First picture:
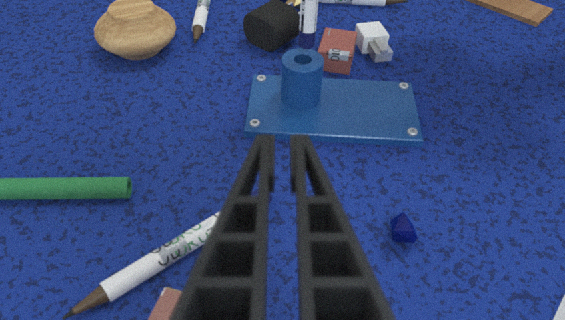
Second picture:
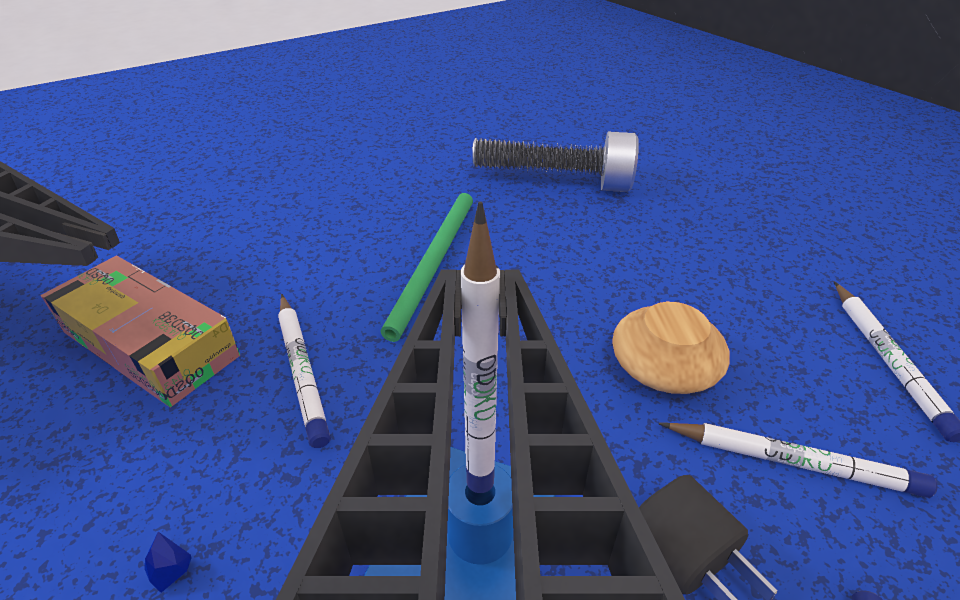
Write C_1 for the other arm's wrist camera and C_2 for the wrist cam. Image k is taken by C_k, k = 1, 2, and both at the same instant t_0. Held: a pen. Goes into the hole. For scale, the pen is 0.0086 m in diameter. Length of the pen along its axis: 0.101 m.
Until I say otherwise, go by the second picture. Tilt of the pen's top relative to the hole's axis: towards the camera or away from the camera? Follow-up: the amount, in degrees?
0 degrees

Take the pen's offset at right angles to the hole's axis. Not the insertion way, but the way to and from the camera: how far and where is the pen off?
2 mm too close to the camera

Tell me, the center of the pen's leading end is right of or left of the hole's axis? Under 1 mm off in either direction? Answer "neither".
neither
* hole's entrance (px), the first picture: (302, 59)
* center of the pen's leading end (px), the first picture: (306, 45)
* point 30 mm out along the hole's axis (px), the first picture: (306, 8)
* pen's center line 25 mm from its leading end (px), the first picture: (309, 2)
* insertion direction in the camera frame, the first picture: [-0.02, 0.71, 0.70]
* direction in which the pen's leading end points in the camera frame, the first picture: [-0.02, 0.71, 0.70]
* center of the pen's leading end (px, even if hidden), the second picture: (480, 482)
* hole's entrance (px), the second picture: (480, 491)
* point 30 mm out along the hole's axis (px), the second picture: (480, 434)
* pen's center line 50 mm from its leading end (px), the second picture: (480, 374)
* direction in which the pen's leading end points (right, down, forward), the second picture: [0.00, 0.76, 0.65]
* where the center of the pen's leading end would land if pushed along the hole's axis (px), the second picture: (480, 496)
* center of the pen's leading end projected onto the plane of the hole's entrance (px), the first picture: (305, 58)

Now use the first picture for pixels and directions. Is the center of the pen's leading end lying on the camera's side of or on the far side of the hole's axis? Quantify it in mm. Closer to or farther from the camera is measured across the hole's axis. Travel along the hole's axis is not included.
far side, 1 mm
